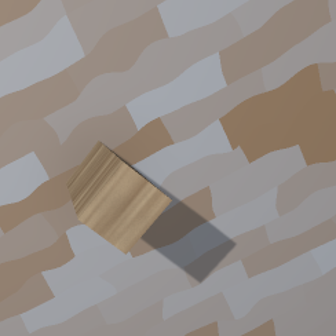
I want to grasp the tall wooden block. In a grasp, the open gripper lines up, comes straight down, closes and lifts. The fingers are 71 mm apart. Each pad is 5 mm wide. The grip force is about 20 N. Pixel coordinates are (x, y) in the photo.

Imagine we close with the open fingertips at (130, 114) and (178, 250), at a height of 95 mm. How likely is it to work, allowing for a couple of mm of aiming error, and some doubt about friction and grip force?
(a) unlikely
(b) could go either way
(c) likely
a
